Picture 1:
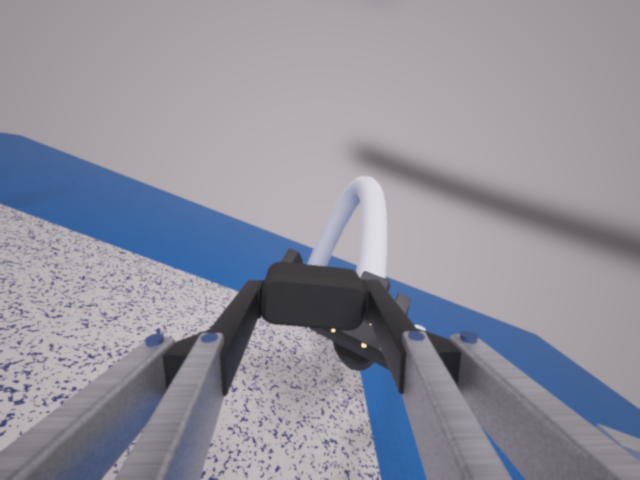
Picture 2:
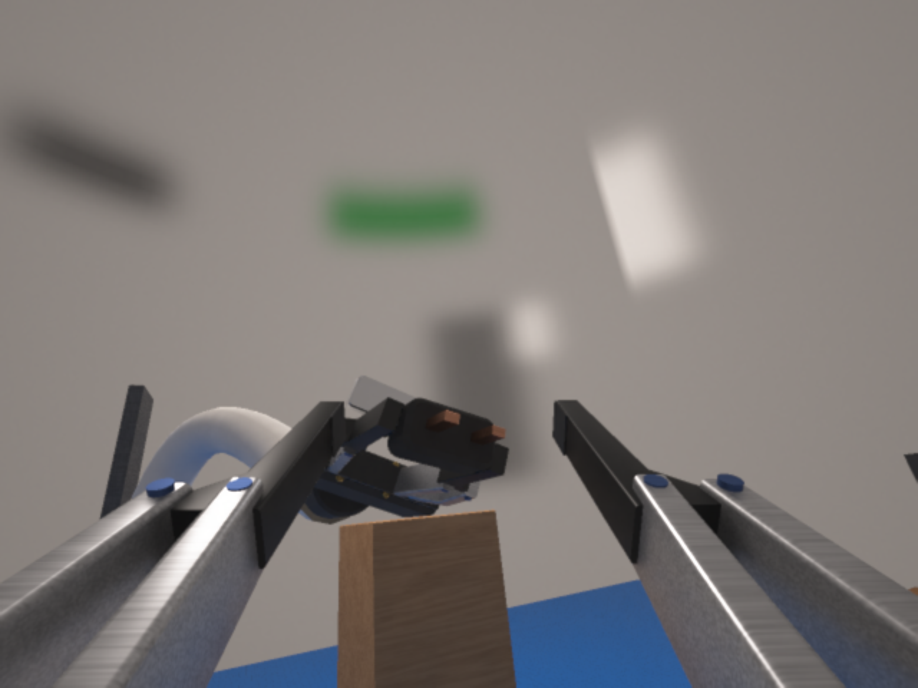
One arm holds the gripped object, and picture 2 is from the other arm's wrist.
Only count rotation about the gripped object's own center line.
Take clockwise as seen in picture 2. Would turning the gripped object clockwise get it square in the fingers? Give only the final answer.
Yes
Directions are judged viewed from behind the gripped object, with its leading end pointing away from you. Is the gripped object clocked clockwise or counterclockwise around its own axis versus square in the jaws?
Clockwise
